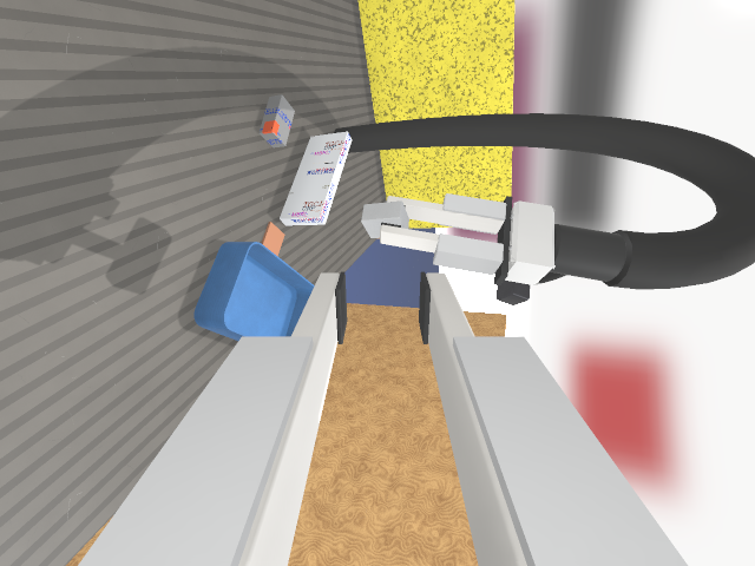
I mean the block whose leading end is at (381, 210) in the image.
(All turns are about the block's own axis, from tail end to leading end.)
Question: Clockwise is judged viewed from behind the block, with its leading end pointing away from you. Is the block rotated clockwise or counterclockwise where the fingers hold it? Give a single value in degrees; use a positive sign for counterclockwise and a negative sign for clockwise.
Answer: -5
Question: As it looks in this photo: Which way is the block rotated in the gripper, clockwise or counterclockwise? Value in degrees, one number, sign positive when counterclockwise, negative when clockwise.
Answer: 5
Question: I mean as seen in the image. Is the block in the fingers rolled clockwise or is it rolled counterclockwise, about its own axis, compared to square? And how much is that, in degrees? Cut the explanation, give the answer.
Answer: counterclockwise, 5 degrees
